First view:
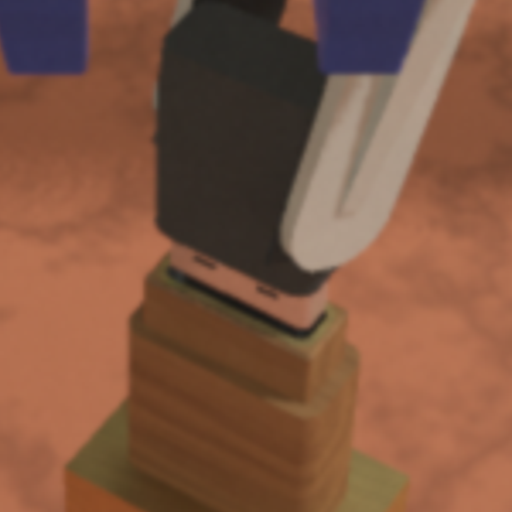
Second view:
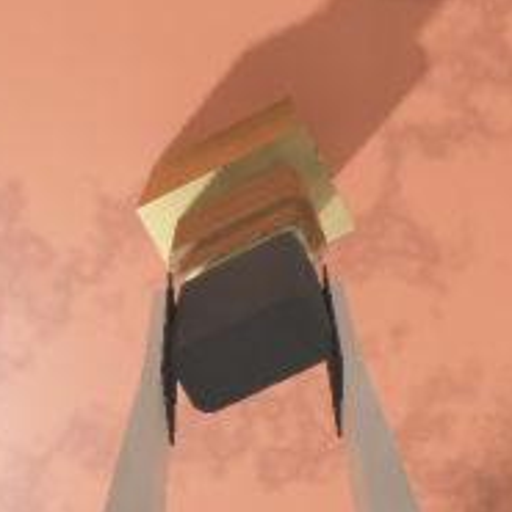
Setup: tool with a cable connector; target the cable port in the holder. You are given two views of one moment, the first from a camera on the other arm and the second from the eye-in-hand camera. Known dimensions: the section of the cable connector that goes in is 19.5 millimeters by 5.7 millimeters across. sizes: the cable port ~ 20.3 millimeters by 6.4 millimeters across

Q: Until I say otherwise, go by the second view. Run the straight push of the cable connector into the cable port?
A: Yes. It's lined up and straight, so slide it straight in.
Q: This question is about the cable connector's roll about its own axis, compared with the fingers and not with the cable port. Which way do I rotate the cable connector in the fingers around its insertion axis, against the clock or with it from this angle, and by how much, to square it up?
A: With the clock, 24°
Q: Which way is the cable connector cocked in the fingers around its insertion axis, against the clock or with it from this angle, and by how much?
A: Against the clock, 24°
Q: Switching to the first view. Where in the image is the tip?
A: [247, 283]
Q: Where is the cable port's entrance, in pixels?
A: [245, 292]
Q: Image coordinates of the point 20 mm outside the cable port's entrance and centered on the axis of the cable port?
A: [251, 168]
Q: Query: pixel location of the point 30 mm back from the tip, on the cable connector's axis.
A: [258, 90]
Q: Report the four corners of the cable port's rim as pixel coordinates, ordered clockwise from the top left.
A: [189, 243], [332, 311], [305, 344], [160, 274]
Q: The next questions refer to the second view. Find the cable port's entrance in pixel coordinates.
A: [249, 269]
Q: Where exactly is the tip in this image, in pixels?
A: [247, 272]
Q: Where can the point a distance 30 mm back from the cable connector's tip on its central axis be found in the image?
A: [250, 340]
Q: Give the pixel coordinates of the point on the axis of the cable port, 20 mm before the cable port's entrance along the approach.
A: [251, 310]
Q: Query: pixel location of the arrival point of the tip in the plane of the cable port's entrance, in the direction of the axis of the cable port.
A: [247, 269]
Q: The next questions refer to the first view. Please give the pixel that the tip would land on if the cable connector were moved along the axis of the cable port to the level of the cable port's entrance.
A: [246, 294]
